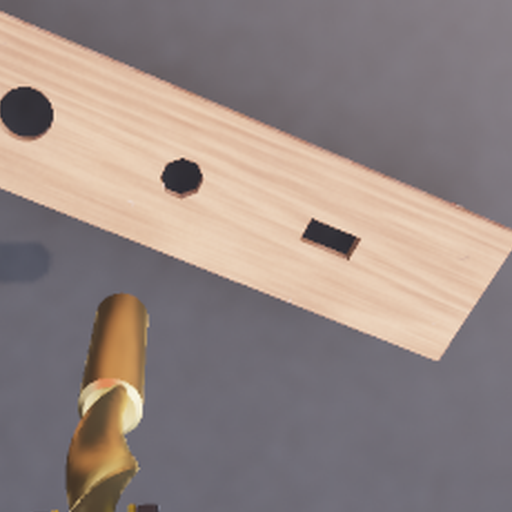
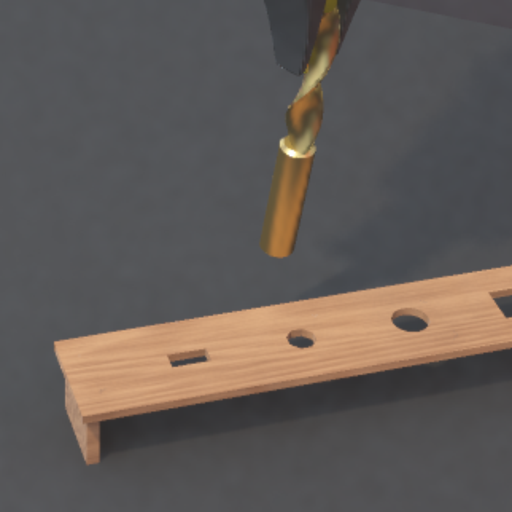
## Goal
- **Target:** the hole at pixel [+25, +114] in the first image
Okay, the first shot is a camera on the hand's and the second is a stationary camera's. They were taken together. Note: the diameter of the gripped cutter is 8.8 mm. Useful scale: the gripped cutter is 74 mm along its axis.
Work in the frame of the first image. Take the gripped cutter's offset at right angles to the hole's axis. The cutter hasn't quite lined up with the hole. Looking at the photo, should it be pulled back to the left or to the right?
It should be pulled back to the left.

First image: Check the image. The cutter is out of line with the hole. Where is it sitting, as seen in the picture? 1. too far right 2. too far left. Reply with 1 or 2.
1

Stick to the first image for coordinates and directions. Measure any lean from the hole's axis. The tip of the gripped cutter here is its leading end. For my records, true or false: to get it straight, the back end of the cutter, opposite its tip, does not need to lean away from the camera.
False

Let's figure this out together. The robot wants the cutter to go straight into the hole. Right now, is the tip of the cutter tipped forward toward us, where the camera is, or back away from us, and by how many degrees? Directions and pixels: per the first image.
Back away from us, 6 degrees.

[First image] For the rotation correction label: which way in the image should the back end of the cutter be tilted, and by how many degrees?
Right, 3°

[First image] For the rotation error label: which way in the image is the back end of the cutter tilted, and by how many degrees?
Left, 3°

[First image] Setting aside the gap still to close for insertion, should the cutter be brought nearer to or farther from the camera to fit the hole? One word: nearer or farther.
nearer
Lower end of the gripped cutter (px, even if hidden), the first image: (121, 315)
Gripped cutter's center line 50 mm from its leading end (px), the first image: (100, 481)
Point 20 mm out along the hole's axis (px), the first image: (9, 154)
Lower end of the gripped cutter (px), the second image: (276, 248)
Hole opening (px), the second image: (410, 319)
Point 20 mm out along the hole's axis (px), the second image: (418, 254)
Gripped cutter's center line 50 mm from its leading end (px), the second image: (310, 86)
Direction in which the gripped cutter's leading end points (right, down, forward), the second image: [-0.12, 0.79, 0.60]
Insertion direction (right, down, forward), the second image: [-0.02, 0.84, 0.55]
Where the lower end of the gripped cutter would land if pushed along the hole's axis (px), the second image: (274, 281)
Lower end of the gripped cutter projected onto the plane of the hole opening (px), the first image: (123, 287)

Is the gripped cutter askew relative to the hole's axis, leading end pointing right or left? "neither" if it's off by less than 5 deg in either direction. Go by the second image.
Left
